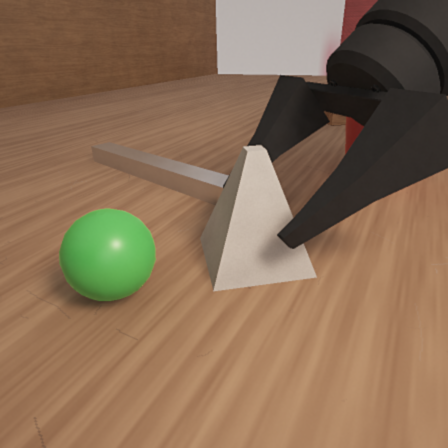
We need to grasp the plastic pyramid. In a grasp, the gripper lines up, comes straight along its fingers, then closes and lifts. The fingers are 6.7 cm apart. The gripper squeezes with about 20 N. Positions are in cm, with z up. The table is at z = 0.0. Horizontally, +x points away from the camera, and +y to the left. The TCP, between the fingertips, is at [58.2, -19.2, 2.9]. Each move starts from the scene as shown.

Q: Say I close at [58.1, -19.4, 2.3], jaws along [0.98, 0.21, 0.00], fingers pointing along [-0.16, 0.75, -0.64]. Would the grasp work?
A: Yes

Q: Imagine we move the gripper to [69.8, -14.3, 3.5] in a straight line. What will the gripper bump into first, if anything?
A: The plastic pyramid

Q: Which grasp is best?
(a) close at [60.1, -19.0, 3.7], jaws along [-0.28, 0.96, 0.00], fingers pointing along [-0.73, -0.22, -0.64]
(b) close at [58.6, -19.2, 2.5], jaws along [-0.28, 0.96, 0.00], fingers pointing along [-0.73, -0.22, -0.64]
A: (b)

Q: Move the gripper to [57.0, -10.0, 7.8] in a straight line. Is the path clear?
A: Yes

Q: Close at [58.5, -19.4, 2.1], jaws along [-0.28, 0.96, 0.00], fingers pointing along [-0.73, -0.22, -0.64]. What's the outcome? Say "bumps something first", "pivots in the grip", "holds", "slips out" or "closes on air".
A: holds

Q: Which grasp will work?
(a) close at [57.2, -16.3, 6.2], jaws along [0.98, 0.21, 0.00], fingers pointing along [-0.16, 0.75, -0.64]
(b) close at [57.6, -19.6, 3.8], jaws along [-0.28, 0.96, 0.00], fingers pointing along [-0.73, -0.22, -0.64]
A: (b)

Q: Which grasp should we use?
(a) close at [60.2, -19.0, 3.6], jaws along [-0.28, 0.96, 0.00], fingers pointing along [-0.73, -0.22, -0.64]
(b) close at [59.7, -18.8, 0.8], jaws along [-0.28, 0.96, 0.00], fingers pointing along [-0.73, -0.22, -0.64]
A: (b)

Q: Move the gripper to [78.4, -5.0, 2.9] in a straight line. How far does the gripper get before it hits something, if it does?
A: About 1.5 cm

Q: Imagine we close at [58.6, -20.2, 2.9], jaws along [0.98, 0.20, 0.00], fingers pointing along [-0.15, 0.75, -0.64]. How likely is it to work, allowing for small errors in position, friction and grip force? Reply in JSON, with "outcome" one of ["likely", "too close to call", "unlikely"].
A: {"outcome": "likely"}
